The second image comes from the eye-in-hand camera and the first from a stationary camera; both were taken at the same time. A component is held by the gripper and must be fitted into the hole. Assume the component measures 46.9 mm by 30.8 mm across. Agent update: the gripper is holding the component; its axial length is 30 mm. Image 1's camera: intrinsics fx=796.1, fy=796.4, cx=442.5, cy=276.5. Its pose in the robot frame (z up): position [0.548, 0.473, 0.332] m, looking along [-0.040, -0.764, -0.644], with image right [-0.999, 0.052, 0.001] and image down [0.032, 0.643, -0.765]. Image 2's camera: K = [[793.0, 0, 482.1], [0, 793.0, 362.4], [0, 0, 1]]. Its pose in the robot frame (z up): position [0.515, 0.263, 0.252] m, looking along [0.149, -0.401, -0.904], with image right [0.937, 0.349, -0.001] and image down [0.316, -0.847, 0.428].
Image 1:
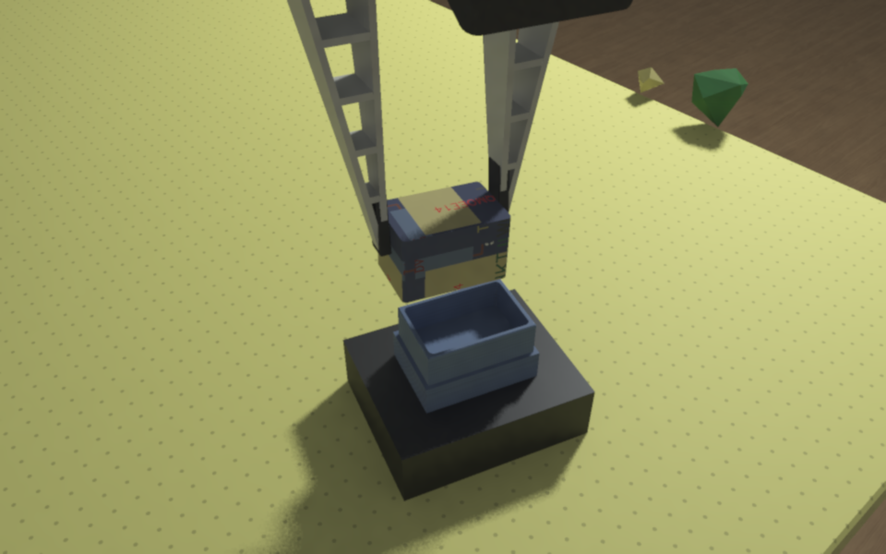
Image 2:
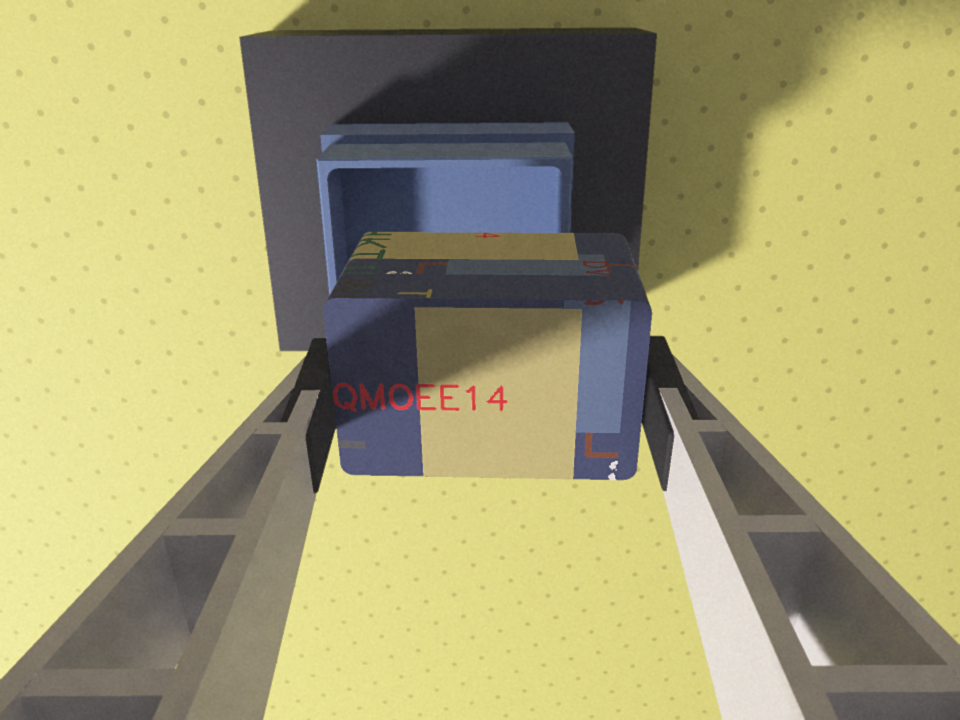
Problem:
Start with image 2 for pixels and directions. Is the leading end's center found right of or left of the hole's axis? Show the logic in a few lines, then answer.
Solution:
Leading end at x=493, y=313, hole at x=446, y=243
Gap along the axis ≈ 25.3 mm
Pushed straight in, it lands at x=491, y=269
Its miss has a component of 46.3 px right
Scale that way ≈ 4.74 px/mm
Offset = 46.3 / 4.74 = 9.8 mm
Answer: Right
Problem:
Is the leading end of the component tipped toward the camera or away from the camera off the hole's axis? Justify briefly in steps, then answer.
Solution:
If it were straight, the component would be seen about 22° from end-on
It's seen about 24° from end-on
Its rear end leans 24 - 22 = 2° away from the camera, so its leading end points toward the camera
Answer: Toward
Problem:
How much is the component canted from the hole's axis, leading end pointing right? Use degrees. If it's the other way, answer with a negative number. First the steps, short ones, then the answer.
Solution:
Leading end at x=493, y=313
20 mm back along its center line: x=489, y=363
If it were straight, that would be at x=494, y=359
The difference has a component of 4.9 px left
At about 6.21 px/mm, that's 4.9 / 6.21 = 0.8 mm
Its rear end leans asin(0.8 / 20) = 2° that way, so its leading end points right
Answer: 2
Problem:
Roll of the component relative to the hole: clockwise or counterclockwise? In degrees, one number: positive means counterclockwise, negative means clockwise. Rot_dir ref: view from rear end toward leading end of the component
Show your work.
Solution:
Across its leading end, its midline runs from x=366, y=312 to x=621, y=314
Matched to the hole, that would run from x=366, y=312 to x=621, y=314
So it's rolled about 0°
Answer: 0
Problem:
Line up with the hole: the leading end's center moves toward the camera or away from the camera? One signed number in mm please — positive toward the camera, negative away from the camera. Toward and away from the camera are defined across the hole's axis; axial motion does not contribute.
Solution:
5.1
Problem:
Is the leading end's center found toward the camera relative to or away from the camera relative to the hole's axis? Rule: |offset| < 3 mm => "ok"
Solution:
Away
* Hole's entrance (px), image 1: x=466, y=315
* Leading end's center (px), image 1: x=441, y=269
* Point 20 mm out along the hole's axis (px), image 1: x=467, y=281
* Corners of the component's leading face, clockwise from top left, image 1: x=376, y=261, x=475, y=238, x=507, y=277, x=403, y=304
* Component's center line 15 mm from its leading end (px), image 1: x=442, y=240
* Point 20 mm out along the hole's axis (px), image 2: x=442, y=274
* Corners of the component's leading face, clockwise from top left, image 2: x=359, y=231, x=628, y=233, x=615, y=388, x=372, y=384
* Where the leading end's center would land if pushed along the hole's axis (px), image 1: x=441, y=313
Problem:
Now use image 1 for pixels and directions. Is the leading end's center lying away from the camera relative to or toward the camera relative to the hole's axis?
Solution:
Away
